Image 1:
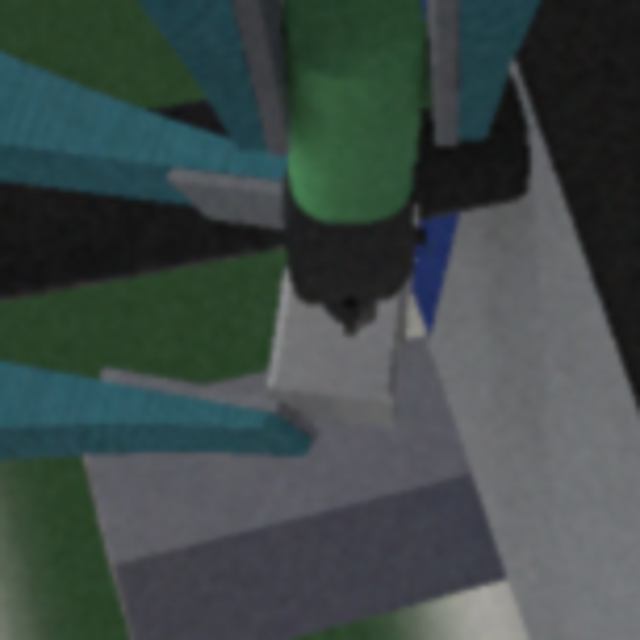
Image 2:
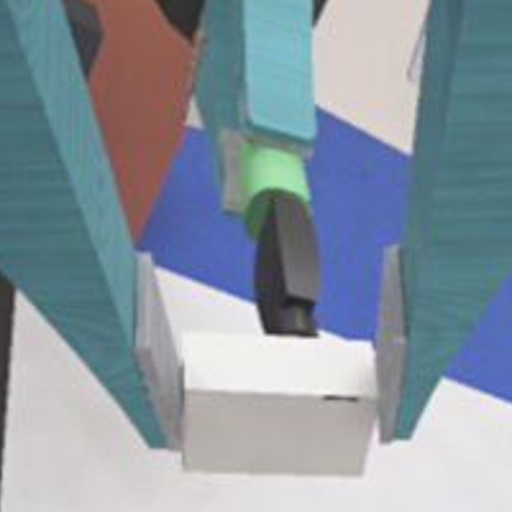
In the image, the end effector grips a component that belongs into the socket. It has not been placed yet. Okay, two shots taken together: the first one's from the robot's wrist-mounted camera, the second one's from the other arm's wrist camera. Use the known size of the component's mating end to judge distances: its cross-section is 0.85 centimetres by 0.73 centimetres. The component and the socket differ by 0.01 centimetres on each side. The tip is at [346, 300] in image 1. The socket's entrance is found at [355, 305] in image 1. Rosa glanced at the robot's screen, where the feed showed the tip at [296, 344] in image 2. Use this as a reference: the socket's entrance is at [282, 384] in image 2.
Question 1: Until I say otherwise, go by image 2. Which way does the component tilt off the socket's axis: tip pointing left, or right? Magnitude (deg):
Right, 1°
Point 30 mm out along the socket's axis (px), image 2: [271, 287]
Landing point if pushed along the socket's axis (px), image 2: [301, 383]

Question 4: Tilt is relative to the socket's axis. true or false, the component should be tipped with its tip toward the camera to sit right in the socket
false

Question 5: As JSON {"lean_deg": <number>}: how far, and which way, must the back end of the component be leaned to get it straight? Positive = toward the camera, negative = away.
{"lean_deg": 2}
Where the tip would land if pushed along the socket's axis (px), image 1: [348, 326]
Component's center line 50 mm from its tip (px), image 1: [351, 152]
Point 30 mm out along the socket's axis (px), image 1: [349, 229]

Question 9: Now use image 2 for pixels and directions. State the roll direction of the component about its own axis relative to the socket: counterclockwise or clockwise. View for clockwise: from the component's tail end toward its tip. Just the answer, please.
Counterclockwise

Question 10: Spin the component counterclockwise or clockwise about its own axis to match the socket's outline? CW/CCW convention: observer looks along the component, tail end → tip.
Clockwise
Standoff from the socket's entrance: 11.4 mm
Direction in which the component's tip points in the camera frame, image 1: [-0.09, 0.28, 0.96]

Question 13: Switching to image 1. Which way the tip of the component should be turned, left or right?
It should be turned to the right.

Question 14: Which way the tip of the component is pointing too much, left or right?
It points too much to the left.

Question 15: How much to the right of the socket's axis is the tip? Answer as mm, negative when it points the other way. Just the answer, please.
-1.2

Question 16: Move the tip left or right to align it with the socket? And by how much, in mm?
Right, 1.2 mm
